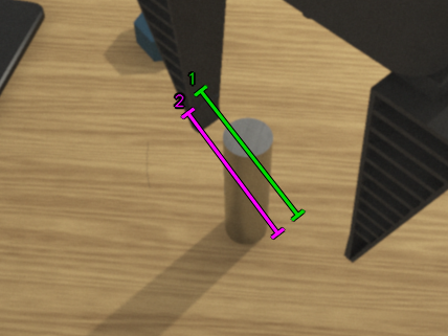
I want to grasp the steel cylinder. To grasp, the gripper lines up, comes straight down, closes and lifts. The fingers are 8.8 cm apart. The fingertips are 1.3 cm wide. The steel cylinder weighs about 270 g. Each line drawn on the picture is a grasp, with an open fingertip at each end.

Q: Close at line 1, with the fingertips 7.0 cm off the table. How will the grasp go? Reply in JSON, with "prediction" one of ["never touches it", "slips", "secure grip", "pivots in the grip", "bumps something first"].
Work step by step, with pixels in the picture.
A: Open fingertips: (200, 90) and (297, 215)
Way in: clear.
The fingers overlap it by 0.9 cm from their tips.
Width at the pads: 2.2 cm
Once gripped, the pads press on it head-on.
Weight: about 270 g
Center of mass: (246, 185), 0.1 cm horizontally from the middle of where it's gripped
The pads can hold that.
Answer: {"prediction": "secure grip"}
